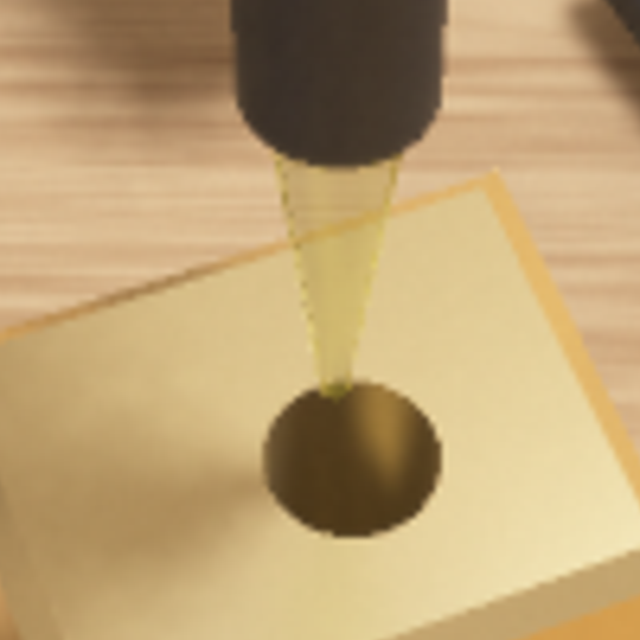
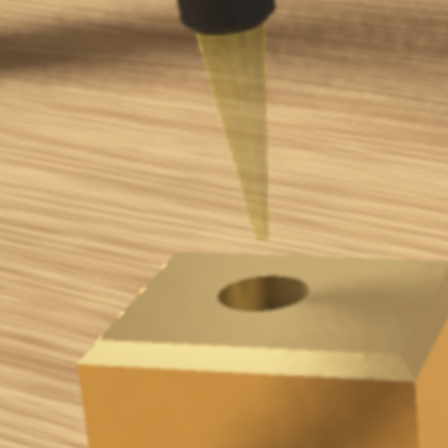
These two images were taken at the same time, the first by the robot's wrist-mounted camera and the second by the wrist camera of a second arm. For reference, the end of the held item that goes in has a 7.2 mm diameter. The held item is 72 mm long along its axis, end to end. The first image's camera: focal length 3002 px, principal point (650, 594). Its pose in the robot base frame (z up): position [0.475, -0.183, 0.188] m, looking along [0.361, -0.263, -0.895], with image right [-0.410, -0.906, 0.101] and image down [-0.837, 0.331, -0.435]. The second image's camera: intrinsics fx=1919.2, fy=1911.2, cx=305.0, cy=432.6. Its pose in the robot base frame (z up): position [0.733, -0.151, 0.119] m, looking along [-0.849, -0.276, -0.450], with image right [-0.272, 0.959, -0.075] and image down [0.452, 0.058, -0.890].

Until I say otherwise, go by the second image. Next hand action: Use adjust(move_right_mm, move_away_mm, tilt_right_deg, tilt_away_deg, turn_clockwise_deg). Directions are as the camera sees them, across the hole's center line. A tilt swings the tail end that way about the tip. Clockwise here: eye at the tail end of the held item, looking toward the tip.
adjust(-0.4, 1.2, 3, 3, 0)

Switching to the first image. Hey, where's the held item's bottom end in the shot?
(333, 388)

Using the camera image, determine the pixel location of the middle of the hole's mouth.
(352, 458)

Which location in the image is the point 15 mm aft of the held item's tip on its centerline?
(336, 219)

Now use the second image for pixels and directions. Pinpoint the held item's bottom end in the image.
(262, 238)

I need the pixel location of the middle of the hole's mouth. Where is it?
(263, 293)

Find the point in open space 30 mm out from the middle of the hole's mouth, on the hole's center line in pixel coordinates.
(238, 23)

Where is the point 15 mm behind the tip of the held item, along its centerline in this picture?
(242, 107)

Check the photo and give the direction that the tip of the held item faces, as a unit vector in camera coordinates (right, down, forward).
[0.13, 0.86, 0.50]

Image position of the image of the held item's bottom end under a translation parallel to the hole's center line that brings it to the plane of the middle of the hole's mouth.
(267, 296)

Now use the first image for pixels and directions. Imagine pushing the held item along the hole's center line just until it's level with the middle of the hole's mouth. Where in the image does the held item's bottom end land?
(333, 449)
